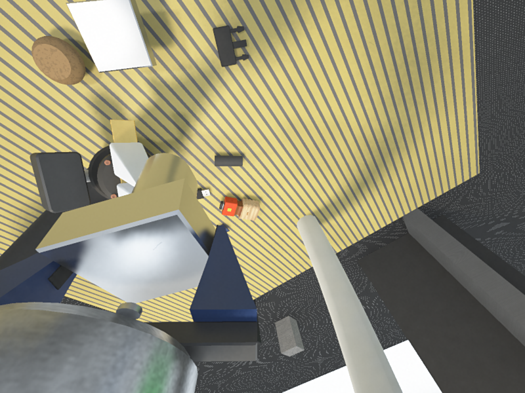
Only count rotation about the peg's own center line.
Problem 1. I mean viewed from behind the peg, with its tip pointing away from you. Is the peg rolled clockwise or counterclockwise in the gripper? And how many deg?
14° counterclockwise
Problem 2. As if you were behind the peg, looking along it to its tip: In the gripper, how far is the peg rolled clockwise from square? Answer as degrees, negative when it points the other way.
-14
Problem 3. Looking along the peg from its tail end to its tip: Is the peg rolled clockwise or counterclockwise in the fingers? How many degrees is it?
14° counterclockwise
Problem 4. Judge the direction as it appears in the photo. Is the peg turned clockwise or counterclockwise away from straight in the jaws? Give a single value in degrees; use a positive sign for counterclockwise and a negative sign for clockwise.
+14
